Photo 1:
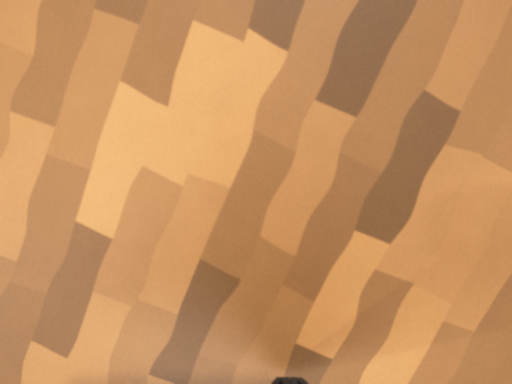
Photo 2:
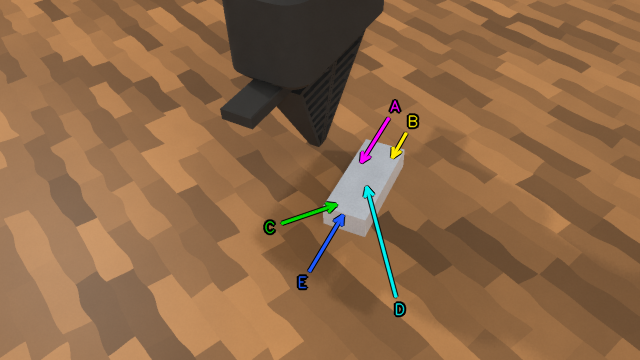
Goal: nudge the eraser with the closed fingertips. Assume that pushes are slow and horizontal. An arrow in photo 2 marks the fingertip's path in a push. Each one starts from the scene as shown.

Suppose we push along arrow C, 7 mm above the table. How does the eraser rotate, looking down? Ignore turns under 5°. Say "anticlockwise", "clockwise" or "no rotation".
anticlockwise

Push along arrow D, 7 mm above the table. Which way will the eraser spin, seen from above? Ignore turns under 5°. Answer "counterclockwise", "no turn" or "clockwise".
clockwise

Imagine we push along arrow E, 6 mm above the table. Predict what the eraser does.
It slides along with almost no turn.

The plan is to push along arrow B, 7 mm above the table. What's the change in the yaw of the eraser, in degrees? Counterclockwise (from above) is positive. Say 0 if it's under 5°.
0
